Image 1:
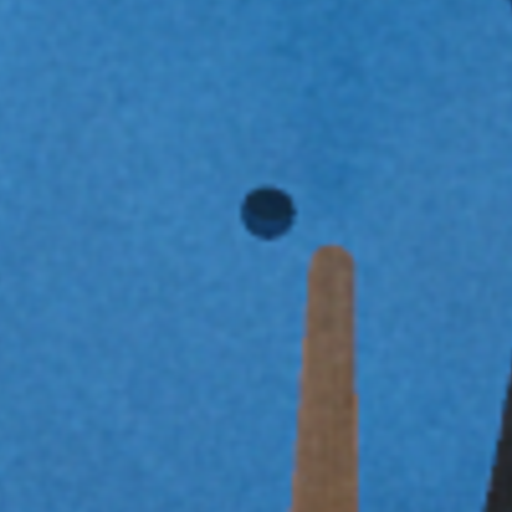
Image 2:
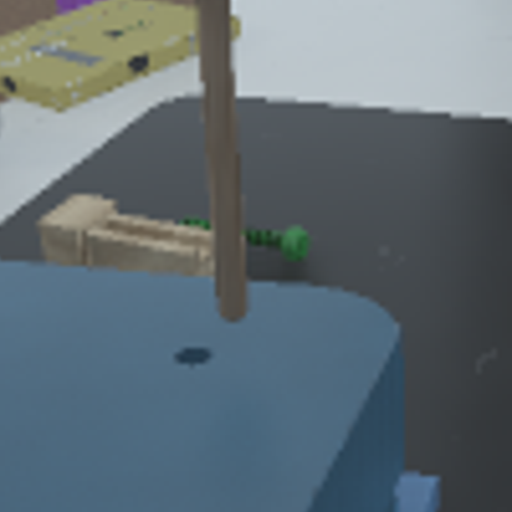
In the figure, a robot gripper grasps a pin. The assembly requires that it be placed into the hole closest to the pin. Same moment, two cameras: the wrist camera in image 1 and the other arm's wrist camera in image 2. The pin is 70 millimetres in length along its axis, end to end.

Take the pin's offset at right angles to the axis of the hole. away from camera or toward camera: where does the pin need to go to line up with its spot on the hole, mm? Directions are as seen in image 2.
away from camera, 3.0 mm
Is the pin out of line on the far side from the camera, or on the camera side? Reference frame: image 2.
On the camera side, 3.0 mm.
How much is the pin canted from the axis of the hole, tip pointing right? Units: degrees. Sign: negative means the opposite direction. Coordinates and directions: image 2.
0.0
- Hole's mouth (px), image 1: (268, 213)
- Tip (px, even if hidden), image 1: (332, 258)
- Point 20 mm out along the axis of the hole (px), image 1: (251, 313)
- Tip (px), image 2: (233, 320)
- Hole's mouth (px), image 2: (193, 356)
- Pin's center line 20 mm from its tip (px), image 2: (224, 180)
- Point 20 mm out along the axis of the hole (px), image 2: (182, 221)
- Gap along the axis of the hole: 6.4 mm
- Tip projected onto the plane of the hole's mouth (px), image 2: (236, 362)
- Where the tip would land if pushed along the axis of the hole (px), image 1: (333, 229)
